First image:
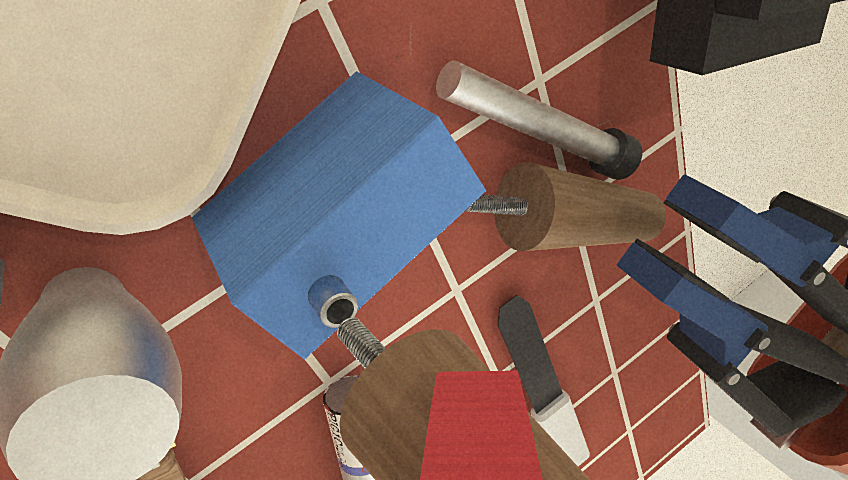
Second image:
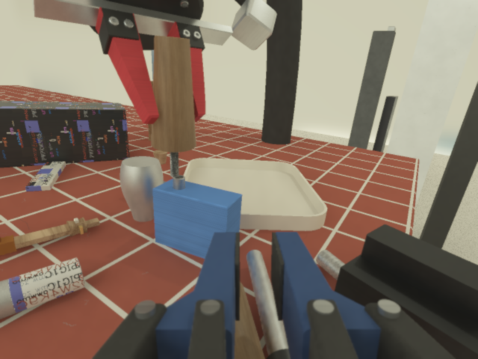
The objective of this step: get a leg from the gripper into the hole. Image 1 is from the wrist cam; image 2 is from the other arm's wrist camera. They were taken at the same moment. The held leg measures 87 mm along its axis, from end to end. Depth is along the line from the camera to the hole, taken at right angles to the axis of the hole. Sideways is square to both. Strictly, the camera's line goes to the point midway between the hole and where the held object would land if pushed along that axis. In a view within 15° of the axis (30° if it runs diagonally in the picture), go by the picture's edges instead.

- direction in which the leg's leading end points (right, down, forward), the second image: [-0.10, 0.88, 0.47]
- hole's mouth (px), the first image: (340,311)
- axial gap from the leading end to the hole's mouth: 0.18 cm
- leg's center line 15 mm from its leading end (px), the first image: (384,368)
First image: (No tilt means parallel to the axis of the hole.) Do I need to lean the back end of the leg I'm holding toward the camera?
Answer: Yes.
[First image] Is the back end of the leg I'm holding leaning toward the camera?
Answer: No.
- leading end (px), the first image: (348,328)
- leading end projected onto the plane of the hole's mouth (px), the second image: (174,178)
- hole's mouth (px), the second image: (179,176)
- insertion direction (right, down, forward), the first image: [-0.48, -0.43, 0.76]
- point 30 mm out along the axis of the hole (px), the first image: (403,399)
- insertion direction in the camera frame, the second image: [-0.07, 0.93, 0.37]
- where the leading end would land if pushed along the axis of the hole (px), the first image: (345,323)
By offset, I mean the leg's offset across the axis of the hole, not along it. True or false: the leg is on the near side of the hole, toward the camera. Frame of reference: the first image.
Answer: False
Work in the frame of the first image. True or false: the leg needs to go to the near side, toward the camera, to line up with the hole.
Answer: True
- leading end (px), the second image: (174,175)
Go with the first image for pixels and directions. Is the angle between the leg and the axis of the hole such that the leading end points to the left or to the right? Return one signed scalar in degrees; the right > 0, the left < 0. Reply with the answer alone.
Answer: -5
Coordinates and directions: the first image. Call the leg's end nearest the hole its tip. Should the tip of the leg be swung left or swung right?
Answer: It should be swung right.
